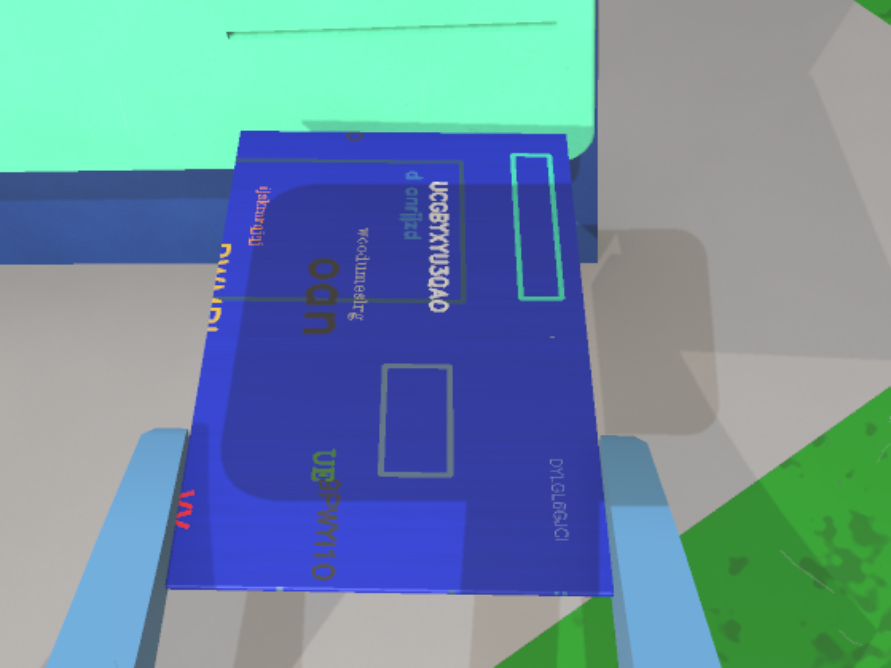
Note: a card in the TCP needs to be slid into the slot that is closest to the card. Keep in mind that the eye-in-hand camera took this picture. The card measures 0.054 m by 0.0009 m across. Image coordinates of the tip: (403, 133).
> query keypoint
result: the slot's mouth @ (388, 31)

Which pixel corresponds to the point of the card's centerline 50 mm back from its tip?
(395, 363)

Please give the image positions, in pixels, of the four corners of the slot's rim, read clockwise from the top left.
(229, 32), (553, 21), (553, 29), (232, 40)

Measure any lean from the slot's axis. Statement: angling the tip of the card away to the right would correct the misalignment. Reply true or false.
true

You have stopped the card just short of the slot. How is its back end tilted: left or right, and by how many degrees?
Right, 3°

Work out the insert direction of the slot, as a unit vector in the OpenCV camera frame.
[0.10, -0.82, 0.56]

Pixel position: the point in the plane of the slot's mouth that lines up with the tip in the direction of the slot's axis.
(409, 82)

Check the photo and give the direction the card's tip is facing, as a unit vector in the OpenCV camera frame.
[0.02, -0.74, 0.67]

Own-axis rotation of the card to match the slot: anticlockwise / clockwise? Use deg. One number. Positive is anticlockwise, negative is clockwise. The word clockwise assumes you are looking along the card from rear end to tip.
7

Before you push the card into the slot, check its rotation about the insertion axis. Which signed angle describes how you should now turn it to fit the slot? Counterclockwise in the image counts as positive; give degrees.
+7°

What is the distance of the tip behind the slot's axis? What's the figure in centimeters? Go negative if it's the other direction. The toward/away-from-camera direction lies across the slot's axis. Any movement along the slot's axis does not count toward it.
1.10

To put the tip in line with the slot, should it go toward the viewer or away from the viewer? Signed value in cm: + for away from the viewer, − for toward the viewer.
-1.10

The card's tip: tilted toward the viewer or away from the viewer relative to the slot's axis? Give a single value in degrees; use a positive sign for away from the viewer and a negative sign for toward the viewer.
8

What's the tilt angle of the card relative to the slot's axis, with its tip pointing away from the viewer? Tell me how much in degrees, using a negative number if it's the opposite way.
8

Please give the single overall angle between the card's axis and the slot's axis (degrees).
9°
